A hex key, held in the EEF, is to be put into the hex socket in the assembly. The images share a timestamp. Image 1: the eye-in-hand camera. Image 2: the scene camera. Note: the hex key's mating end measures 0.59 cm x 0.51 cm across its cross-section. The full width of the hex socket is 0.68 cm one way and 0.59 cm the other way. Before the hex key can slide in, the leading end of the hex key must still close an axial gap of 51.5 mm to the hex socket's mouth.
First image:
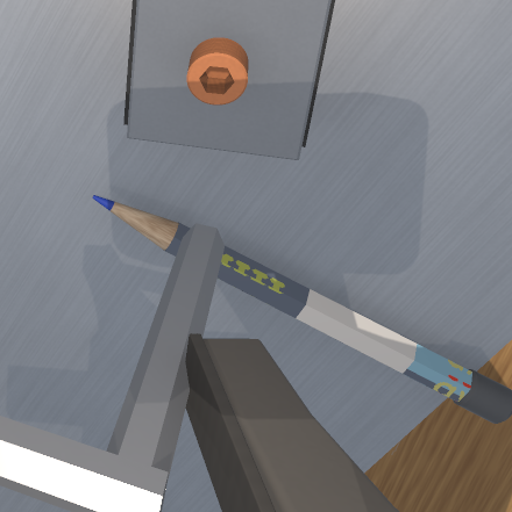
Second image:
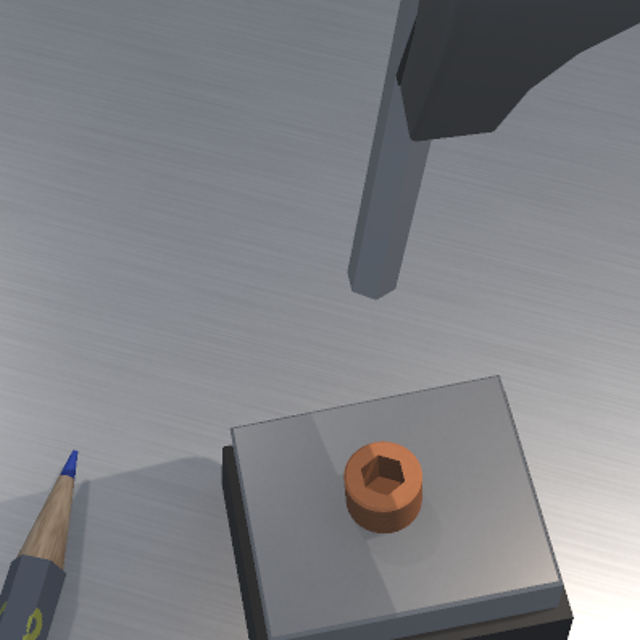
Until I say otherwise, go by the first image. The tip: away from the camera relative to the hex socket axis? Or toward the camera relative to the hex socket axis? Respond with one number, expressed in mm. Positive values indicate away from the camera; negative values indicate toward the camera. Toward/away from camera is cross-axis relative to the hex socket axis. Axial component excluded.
1

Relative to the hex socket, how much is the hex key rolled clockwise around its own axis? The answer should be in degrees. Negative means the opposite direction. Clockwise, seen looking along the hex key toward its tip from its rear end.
1.4

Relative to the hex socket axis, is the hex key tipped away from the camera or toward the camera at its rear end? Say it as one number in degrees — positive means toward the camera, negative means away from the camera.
11.2

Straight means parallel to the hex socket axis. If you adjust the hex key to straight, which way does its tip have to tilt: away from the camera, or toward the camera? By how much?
Toward the camera, 11.2 degrees

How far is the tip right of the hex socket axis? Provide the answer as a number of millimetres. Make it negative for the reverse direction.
1

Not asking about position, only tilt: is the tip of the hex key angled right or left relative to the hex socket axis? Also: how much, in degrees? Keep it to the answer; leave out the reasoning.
4.6° right
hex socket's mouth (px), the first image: (216, 80)
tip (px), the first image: (204, 240)
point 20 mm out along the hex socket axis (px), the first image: (211, 129)
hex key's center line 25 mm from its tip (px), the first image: (176, 330)
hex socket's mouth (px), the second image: (382, 475)
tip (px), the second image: (370, 282)
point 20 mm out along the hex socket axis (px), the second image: (380, 409)
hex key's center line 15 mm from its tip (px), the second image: (391, 189)
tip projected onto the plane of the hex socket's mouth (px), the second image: (380, 480)
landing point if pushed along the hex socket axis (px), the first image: (220, 83)
